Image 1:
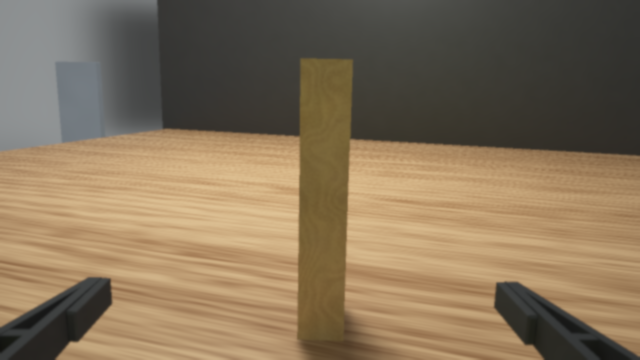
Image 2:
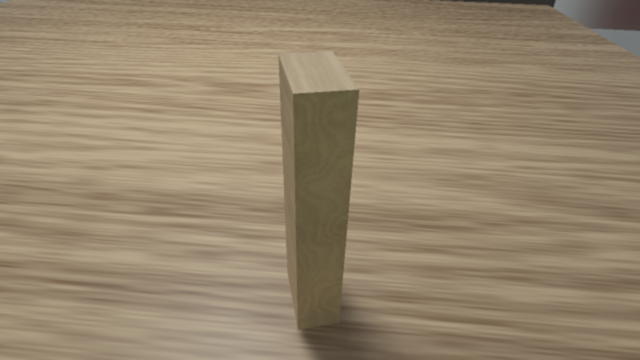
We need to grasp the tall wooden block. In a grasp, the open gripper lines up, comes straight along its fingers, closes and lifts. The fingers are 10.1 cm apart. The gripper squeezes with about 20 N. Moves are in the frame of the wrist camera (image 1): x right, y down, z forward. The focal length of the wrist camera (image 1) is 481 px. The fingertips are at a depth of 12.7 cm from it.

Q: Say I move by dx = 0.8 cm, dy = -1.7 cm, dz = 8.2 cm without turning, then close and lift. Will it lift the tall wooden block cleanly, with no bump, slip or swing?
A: No.

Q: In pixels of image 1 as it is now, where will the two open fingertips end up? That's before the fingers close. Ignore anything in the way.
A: [212, 207] and [444, 210]
